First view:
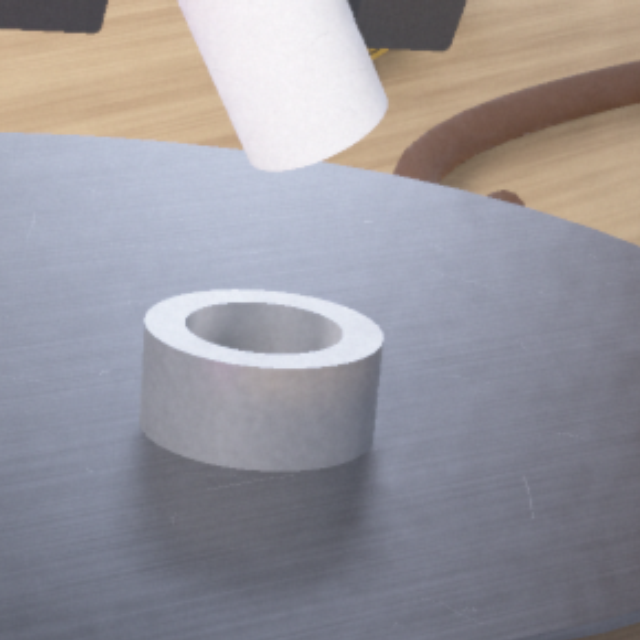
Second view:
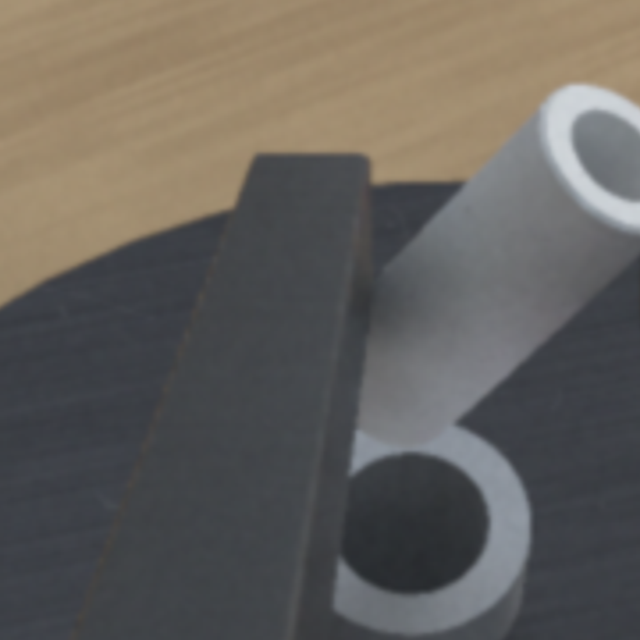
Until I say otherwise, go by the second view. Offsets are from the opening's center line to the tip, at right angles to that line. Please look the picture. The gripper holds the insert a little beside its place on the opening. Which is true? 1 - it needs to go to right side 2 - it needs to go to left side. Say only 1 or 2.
1
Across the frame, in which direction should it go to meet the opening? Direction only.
right
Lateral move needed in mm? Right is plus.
2.1 mm
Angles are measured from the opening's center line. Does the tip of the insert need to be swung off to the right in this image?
Yes.
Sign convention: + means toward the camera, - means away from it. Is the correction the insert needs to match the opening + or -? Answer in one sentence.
The correction is +.
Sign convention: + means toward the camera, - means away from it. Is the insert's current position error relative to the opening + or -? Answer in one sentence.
The error is -.
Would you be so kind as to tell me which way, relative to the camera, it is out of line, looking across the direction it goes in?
Away from the camera
